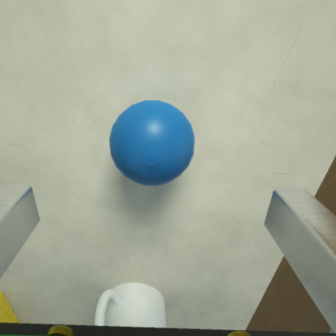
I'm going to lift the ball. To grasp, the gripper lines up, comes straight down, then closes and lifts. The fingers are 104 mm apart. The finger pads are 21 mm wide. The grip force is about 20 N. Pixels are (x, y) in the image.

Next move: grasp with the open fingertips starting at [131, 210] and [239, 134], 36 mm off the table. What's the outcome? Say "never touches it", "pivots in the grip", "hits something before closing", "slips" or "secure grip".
slips
